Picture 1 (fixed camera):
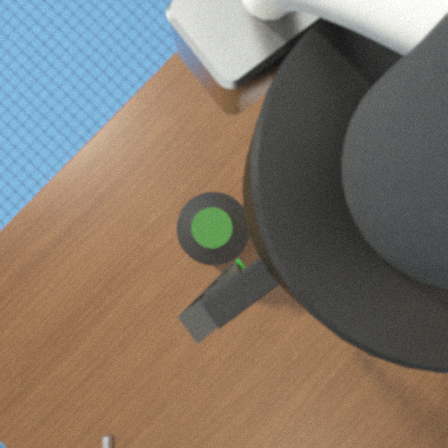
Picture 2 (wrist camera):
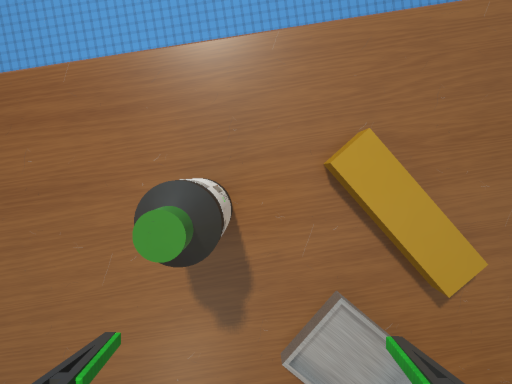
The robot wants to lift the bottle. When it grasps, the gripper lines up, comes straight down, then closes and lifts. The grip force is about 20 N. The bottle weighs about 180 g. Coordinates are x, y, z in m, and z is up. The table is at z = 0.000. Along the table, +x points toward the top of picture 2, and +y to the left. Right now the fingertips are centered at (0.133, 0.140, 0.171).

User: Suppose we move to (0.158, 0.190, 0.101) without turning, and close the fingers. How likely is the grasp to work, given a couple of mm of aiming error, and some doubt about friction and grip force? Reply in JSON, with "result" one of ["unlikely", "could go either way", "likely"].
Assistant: {"result": "likely"}
